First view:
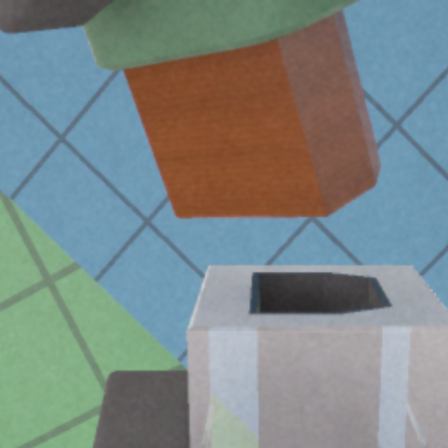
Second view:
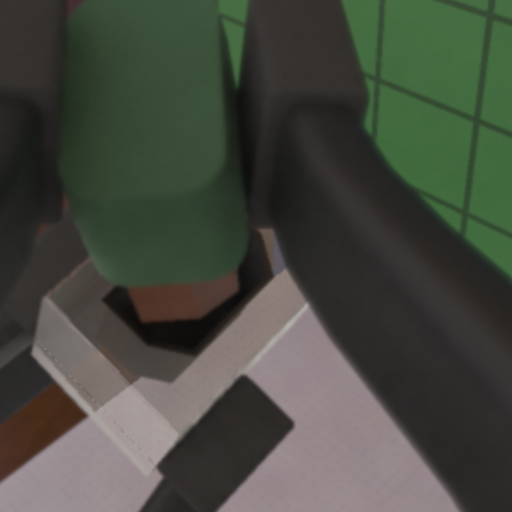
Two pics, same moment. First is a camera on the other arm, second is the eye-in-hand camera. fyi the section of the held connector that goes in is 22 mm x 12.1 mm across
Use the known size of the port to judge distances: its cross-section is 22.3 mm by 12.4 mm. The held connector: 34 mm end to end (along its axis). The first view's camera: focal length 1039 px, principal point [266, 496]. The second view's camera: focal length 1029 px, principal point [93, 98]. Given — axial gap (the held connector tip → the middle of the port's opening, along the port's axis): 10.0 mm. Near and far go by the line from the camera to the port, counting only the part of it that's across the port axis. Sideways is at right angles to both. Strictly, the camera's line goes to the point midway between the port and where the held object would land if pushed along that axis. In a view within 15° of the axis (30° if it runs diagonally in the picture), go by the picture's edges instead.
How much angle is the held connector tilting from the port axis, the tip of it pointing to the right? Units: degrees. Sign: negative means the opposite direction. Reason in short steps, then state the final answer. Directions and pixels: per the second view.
Tip at [188, 240]
30 mm back along its center line: [147, 105]
If it were straight, that would be at [242, 126]
The difference has a component of 94.8 px to the left
At about 9.52 px/mm, that's 94.8 / 9.52 = 10.0 mm
Its tail end leans asin(10.0 / 30) = 19° that way, so its tip points to the right
So: 19
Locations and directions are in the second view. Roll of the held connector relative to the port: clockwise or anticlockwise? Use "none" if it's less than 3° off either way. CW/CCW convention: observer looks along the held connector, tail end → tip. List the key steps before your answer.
Across its tip, its midline runs from [142, 243] to [235, 236]
Matched to the port, that would run from [154, 214] to [223, 266]
So it's rolled about 44° anticlockwise
So: anticlockwise
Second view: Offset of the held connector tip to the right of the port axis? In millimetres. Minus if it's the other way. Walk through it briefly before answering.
Tip at [188, 240], port at [198, 279]
Gap along the axis ≈ 10.0 mm
Pushed straight in, it lands at [174, 268]
Its miss has a component of 26.0 px to the left
Scale that way ≈ 7.38 px/mm
Offset = 26.0 / 7.38 = 3.5 mm
So: -3.5
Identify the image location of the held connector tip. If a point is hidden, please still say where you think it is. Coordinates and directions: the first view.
[287, 194]
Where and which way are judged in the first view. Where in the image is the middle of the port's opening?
[317, 291]
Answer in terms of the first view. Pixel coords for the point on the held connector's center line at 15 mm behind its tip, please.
[240, 39]
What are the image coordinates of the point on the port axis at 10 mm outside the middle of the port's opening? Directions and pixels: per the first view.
[319, 192]
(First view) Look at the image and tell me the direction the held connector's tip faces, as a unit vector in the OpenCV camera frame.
[0.30, 0.82, 0.50]
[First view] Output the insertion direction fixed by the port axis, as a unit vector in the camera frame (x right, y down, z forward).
[0.00, 0.93, 0.37]
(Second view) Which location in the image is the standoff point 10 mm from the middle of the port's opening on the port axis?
[213, 251]
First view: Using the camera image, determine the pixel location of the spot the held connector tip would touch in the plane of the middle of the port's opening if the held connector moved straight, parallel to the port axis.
[286, 293]
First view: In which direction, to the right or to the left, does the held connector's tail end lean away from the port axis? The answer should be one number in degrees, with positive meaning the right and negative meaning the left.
-17
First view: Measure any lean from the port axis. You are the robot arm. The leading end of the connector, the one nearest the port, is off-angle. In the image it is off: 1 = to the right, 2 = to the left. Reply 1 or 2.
1
